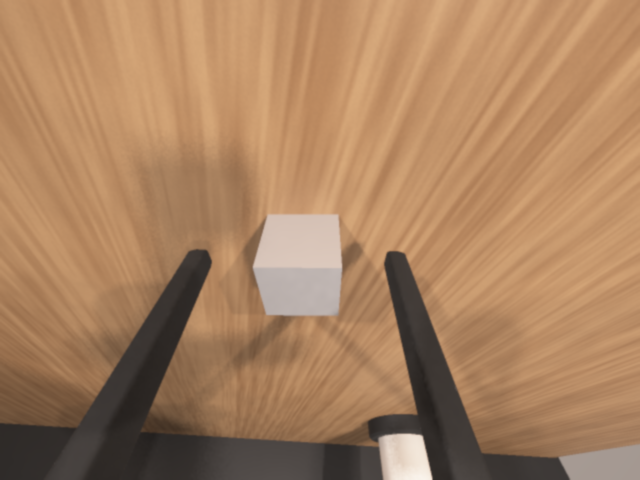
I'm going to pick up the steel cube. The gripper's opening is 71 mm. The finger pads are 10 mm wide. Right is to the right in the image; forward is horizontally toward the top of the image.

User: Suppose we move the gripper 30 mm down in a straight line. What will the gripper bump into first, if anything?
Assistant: The table
